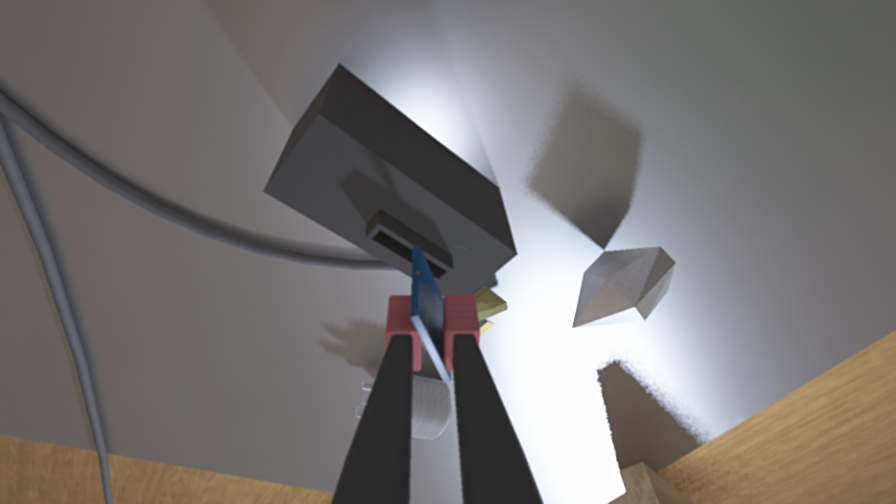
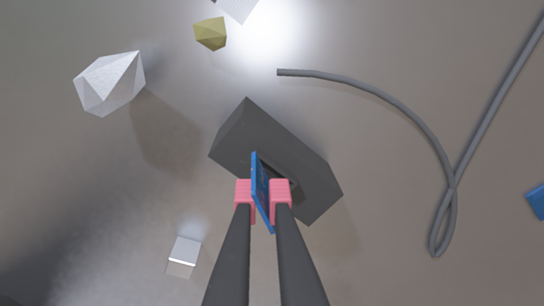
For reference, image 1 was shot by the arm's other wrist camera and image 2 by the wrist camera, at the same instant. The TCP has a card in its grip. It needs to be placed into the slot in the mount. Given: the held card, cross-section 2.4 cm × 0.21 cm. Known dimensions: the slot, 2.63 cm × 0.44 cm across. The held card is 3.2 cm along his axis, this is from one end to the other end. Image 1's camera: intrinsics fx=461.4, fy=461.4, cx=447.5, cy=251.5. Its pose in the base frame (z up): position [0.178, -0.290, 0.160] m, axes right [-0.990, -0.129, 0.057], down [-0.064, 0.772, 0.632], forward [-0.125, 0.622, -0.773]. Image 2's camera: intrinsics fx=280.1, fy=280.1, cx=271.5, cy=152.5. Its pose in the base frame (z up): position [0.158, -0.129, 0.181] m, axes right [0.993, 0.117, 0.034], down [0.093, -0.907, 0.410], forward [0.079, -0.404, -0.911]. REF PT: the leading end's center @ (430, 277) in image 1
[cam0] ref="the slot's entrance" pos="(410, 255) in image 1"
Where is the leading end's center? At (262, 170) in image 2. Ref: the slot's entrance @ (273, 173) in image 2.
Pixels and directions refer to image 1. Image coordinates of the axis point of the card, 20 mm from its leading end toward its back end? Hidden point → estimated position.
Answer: (431, 319)
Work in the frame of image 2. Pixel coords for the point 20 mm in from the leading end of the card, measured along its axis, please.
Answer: (263, 196)
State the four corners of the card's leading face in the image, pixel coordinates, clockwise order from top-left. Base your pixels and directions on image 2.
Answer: (251, 152), (255, 151), (272, 187), (268, 188)
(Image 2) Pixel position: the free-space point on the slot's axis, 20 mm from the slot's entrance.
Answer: (274, 193)
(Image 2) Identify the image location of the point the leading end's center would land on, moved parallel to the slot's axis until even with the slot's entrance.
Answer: (262, 165)
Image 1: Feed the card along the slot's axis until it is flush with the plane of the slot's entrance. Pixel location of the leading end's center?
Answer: (429, 266)
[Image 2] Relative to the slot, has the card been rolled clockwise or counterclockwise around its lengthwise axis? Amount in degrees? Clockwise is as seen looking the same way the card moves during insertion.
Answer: 30 deg clockwise
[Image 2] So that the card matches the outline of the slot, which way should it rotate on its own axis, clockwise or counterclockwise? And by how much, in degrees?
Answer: 30 deg counterclockwise
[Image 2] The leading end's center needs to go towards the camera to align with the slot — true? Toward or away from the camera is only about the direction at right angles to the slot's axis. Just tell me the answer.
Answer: no
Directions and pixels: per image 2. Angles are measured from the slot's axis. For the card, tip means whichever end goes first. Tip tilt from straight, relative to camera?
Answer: 8° toward the camera.
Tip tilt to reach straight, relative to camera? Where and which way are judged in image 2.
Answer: 8° away from the camera.
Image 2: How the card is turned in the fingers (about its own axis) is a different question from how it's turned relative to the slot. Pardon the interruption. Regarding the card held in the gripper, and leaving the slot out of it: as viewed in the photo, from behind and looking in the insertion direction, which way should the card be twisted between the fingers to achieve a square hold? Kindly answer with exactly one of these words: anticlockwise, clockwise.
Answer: clockwise
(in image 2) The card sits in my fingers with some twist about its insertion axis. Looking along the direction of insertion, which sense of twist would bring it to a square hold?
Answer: Clockwise
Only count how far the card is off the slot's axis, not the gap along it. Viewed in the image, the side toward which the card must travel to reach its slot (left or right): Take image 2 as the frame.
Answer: Right
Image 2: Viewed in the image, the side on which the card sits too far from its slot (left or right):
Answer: Left
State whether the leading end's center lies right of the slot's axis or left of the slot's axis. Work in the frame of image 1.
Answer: right
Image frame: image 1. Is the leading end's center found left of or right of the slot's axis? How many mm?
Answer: 5.9 mm right
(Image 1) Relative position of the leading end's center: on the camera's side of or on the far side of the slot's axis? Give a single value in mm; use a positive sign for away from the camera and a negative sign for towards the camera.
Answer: 4.4
